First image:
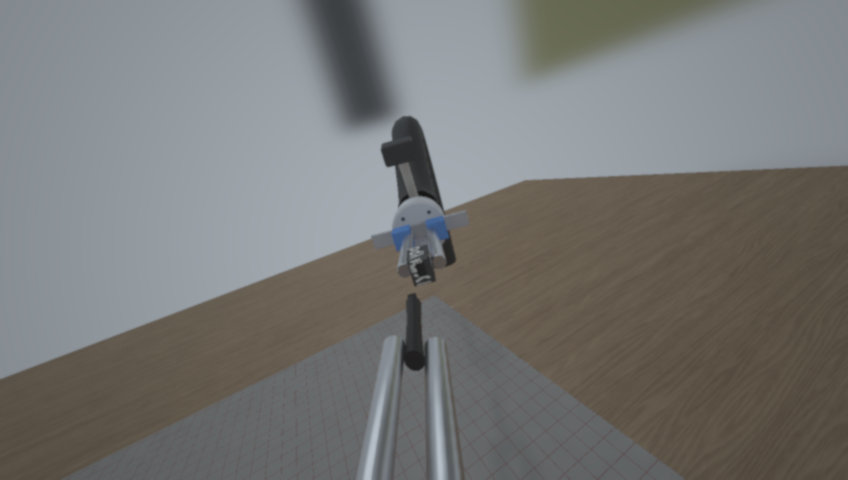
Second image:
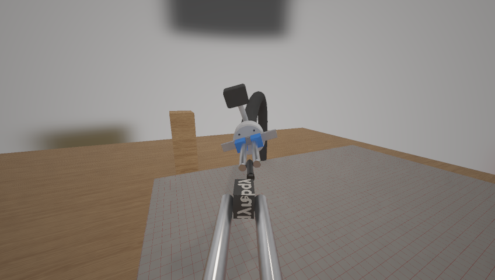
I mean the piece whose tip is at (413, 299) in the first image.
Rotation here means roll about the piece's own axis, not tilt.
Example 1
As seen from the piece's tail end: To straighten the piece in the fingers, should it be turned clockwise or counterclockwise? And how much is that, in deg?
Clockwise, 17.7°
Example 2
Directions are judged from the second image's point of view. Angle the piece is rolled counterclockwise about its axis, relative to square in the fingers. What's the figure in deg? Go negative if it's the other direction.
-17.7
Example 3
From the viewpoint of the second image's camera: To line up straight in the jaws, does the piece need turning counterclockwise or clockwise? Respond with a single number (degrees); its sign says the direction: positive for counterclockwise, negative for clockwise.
17.7
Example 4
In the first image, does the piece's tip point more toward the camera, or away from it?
Away
